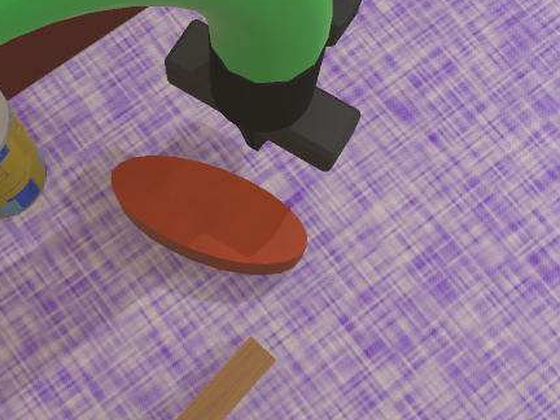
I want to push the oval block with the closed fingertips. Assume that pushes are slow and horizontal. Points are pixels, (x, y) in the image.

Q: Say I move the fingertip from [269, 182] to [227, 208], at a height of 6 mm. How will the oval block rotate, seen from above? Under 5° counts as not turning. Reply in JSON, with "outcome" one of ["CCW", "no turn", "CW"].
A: {"outcome": "no turn"}
